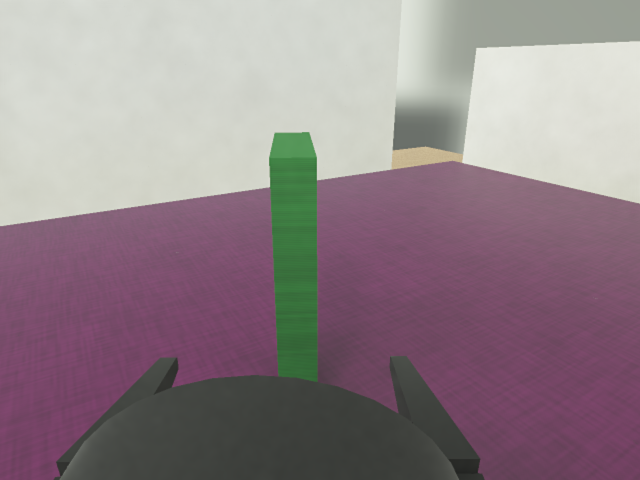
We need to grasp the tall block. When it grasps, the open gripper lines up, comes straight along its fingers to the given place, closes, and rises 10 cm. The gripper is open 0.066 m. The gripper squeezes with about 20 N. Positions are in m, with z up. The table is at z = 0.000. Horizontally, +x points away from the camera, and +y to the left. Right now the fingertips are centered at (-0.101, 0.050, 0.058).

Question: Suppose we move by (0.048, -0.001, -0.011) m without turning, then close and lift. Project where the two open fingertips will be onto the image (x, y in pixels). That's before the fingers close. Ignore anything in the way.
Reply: (217, 311) and (373, 311)

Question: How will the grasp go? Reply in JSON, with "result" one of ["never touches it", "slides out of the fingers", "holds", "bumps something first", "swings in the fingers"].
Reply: {"result": "holds"}

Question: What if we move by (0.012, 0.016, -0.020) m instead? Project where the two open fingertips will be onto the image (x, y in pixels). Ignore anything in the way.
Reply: (148, 387) and (335, 386)
